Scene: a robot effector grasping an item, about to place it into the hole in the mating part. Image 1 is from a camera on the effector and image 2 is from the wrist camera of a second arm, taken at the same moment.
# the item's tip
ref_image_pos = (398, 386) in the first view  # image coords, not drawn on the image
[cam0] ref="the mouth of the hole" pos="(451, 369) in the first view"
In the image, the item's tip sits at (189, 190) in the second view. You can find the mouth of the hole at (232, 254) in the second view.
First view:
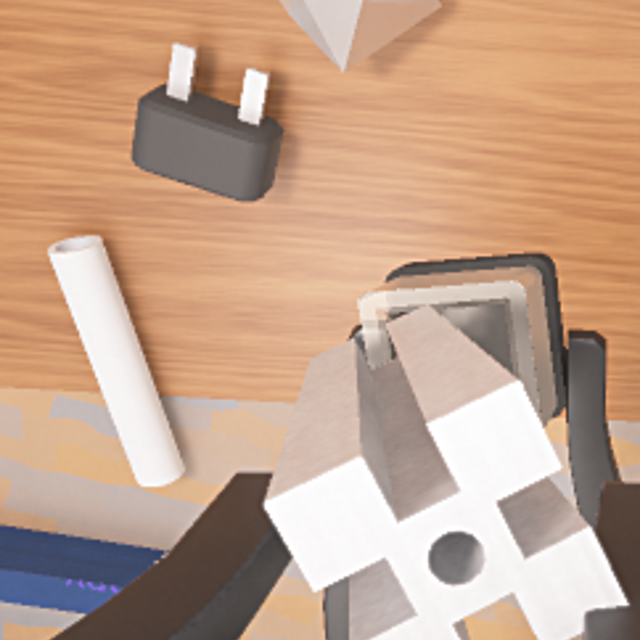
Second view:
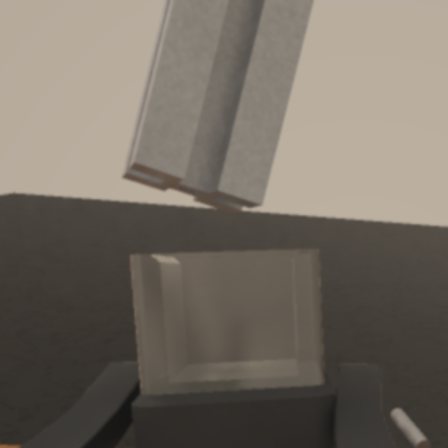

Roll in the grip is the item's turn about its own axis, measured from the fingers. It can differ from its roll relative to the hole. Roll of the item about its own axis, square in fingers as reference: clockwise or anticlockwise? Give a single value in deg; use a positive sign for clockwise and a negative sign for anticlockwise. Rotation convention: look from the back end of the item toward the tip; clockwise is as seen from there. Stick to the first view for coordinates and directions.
-26

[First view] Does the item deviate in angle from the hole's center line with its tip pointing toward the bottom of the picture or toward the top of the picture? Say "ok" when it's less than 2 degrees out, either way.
Down

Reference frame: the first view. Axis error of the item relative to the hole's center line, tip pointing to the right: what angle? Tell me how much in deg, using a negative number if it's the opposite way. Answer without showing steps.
-17

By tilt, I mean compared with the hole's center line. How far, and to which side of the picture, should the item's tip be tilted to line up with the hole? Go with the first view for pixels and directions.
17° to the right

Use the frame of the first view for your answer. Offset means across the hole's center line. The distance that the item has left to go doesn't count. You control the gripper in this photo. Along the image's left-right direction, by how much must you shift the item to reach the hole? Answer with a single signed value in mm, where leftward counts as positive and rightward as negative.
-6.4 mm

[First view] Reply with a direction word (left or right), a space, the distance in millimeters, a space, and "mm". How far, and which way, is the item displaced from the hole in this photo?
left 6.4 mm

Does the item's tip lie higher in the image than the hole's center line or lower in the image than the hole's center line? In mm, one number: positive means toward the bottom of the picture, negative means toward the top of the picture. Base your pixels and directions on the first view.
0.7

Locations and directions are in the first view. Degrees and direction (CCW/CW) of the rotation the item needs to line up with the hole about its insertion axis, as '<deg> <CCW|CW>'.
18 CW

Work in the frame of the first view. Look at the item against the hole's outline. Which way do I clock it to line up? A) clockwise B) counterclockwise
A
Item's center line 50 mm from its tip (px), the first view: (415, 436)
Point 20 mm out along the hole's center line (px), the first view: (425, 395)
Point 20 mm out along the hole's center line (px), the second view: (224, 132)
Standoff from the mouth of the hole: 10.6 mm
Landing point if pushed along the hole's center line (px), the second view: (193, 255)
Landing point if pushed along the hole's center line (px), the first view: (414, 373)
